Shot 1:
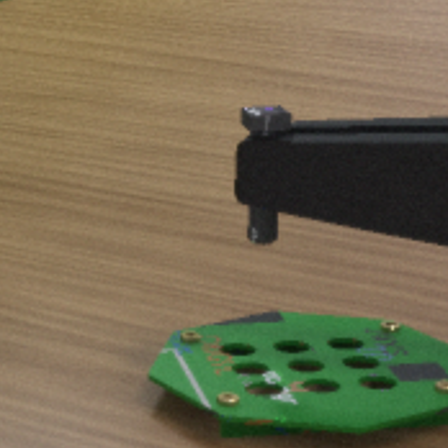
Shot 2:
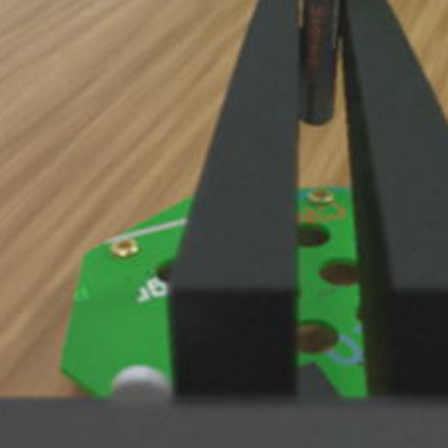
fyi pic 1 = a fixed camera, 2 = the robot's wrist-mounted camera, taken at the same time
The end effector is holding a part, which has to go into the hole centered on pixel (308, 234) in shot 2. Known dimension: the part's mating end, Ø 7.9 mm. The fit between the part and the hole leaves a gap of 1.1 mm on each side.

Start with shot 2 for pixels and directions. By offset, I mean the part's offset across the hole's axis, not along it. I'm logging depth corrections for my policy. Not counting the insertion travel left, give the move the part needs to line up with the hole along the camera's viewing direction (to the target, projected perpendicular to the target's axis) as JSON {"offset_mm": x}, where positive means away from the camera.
{"offset_mm": 5.3}

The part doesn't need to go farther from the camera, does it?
Yes, it does.

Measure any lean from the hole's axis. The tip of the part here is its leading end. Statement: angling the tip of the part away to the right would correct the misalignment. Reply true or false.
true
